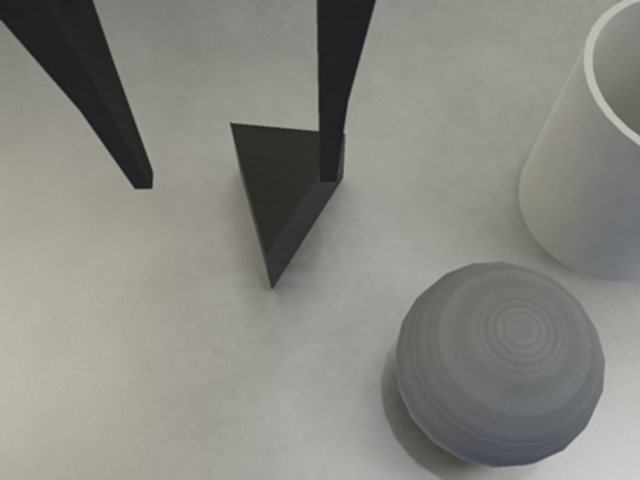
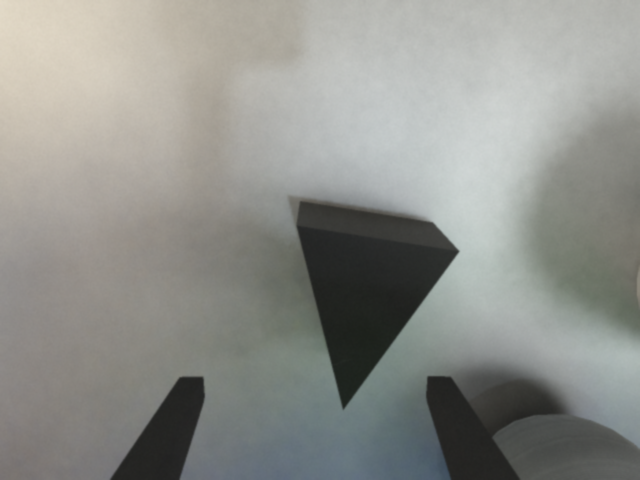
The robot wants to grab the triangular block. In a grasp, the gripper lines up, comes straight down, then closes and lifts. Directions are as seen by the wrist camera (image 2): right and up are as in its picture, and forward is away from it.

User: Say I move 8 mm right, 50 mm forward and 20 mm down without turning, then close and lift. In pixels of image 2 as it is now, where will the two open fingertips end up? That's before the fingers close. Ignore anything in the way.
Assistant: (256, 400) and (420, 400)

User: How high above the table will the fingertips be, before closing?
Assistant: 16 mm

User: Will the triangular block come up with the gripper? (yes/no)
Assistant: no

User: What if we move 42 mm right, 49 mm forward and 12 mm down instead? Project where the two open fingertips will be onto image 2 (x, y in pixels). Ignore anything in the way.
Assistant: (342, 379) and (507, 379)

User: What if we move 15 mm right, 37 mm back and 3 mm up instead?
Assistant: (232, 423) and (534, 422)

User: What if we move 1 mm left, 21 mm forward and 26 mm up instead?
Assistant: (217, 288) and (411, 288)

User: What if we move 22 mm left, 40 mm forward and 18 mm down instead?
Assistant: (170, 404) and (343, 404)
